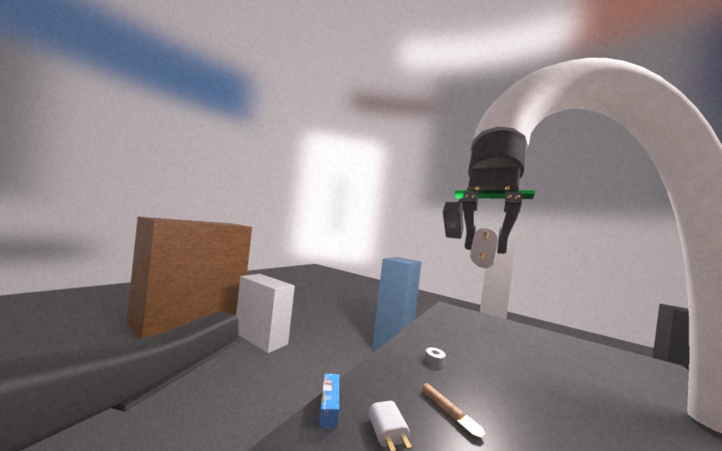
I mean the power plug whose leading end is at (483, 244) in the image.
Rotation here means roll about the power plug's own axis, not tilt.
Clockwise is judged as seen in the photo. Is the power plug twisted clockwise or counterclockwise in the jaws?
Clockwise

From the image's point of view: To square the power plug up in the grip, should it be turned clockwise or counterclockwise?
Counterclockwise

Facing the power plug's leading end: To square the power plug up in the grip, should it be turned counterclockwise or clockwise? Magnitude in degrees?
5 degrees counterclockwise

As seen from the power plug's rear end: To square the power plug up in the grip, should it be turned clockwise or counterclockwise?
Clockwise
